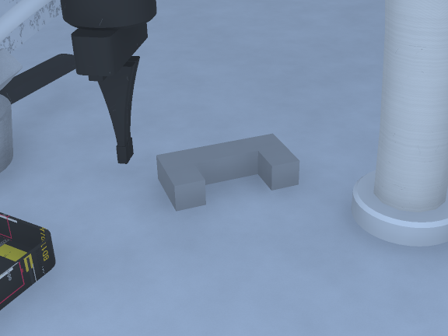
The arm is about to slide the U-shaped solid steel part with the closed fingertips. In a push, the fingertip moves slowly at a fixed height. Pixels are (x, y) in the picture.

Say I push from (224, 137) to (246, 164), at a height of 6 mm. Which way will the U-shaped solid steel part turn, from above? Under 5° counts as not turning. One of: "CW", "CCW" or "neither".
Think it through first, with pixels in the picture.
In the picture, it goes mostly down.
The center of mass is at (225, 167). Projected to the push's height, it's at (225, 173).
The push's line passes right of the center of mass.
Pushing down, right of the center of mass, turns it clockwise.
Answer: CW
